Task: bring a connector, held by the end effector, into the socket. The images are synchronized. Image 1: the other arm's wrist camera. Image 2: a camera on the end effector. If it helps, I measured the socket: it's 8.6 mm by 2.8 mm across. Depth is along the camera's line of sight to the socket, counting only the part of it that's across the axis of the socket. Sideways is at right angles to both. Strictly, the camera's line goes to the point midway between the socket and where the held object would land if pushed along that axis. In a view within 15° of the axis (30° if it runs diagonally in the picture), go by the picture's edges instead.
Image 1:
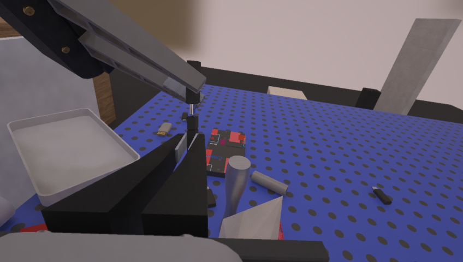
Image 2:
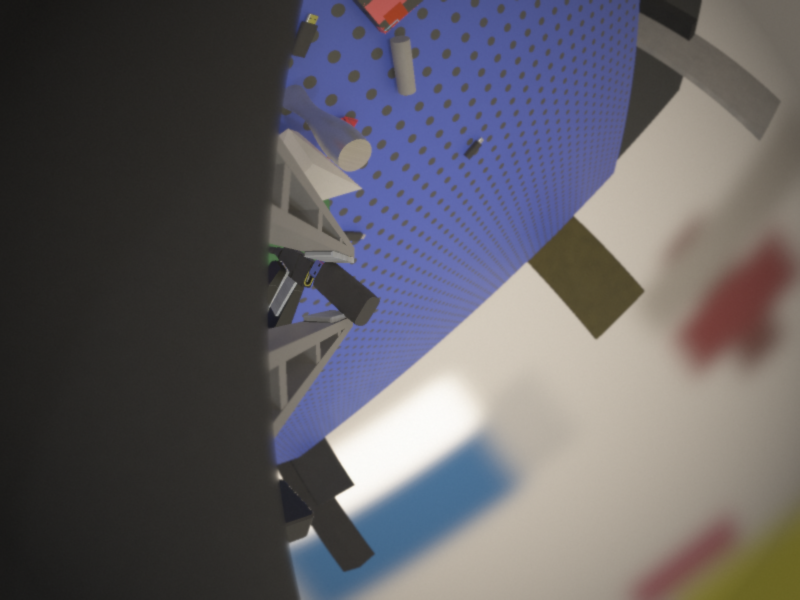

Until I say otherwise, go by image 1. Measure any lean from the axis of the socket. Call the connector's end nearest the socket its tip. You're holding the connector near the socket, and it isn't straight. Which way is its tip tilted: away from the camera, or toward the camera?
away

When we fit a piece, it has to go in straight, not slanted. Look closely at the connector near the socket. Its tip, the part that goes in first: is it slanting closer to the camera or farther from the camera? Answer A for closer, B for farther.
B

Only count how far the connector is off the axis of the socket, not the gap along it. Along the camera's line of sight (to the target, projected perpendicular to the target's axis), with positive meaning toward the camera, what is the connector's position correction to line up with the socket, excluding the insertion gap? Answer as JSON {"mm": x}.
{"mm": 4.7}

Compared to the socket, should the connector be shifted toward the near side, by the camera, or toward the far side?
Toward the near side, 4.7 mm.

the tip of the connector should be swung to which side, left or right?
right

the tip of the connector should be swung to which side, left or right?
right
